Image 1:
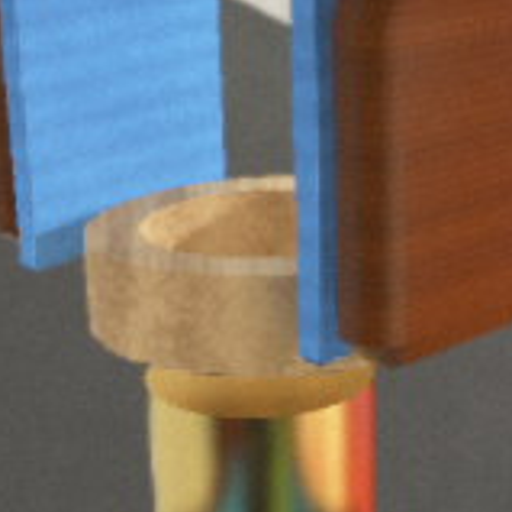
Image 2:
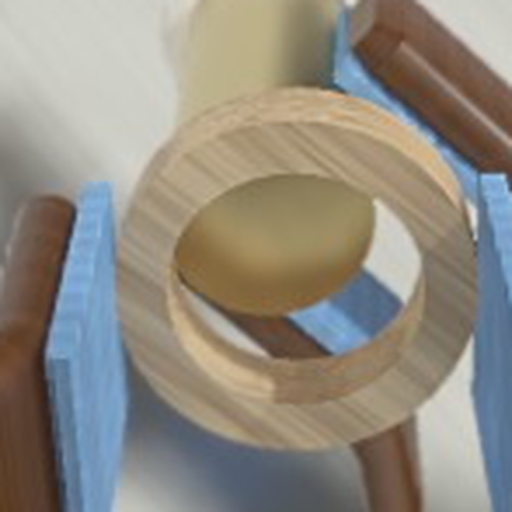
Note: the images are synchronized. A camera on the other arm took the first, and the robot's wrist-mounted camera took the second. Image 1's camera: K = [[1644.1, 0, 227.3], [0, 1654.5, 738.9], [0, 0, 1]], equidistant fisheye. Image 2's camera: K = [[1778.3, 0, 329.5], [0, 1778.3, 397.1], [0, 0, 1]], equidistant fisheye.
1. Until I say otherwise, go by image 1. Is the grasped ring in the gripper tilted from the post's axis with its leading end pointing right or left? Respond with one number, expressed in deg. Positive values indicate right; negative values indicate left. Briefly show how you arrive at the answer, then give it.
Leading end at [276, 314]
10 mm back along its center line: [270, 156]
If it were straight, that would be at [271, 157]
The difference has a component of 0.4 px left
At about 16.93 px/mm, that's 0.4 / 16.93 = 0.0 mm
Its back end leans asin(0.0 / 10) = 0° that way
=> 0

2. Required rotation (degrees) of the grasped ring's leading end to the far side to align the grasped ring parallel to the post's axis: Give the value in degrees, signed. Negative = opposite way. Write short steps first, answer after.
Leading end at [276, 314]
10 mm back along its center line: [270, 156]
If it were straight, that would be at [271, 157]
The difference has a component of 1.7 px to the far side
At about 4.3 px/mm, that's 1.7 / 4.3 = 0.4 mm
Its back end leans asin(0.4 / 10) = 2° that way, so its leading end points to the near side
=> 2

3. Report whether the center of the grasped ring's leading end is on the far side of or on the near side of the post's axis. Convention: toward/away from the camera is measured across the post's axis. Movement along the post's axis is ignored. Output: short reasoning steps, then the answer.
Image 1: leading end at [276, 314], post at [259, 372]
Image 2: leading end at [297, 251], post at [268, 221]
Let g be the gap along the axis, d the offset away from image 1's camera, and s the offset to the right in image 1
s ≈ 1.2 mm
In image 1 it looks 3.5 mm out along the axis: 0.92 g + 0.38 d = 3.5
In image 2 it looks 2.0 mm out along the axis: 0.43 g - 0.6 d - 0.67 s = 2.0
Solving: g = 4.4 mm, d = -1.5 mm
=> near side

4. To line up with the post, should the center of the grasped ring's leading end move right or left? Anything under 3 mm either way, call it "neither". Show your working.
Leading end at [276, 314], post at [259, 372]
Gap along the axis ≈ 4.4 mm
Pushed straight on, it lands at [278, 380]
Its miss has a component of 19.1 px right
Scale that way ≈ 15.9 px/mm
Offset = 19.1 / 15.9 = 1.2 mm
=> neither
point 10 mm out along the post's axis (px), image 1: [253, 221]
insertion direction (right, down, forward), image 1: [0.04, 0.82, 0.57]
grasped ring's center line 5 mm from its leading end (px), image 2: [295, 285]
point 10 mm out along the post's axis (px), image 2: [268, 290]
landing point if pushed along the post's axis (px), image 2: [296, 222]

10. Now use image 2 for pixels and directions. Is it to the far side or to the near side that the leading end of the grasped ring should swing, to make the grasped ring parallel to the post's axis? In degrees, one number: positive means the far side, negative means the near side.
-1

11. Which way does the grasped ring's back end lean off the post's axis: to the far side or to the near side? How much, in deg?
near side, 1 degree
